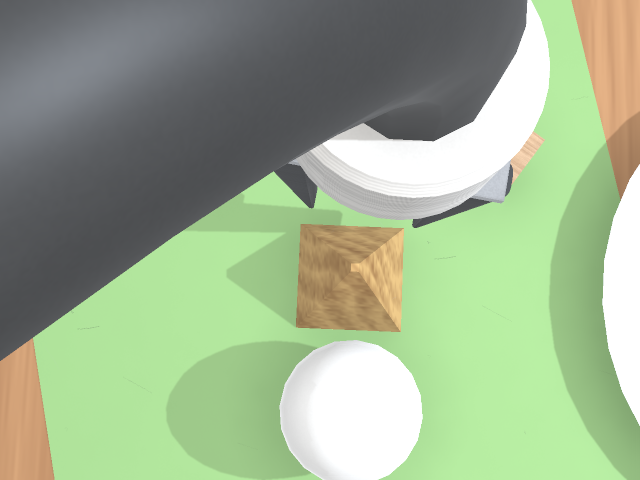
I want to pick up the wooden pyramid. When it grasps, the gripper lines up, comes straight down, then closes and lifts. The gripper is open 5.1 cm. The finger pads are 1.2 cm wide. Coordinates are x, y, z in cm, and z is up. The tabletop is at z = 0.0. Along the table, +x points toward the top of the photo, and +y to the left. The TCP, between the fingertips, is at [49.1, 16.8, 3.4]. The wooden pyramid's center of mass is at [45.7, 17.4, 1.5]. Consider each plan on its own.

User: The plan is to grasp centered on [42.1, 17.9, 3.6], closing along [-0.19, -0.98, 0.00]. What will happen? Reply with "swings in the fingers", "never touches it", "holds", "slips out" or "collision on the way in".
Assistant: collision on the way in

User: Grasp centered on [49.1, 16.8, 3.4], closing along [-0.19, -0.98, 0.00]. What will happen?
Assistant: The fingers miss it, and close on air.

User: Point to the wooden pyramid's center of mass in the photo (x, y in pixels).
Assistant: [351, 275]
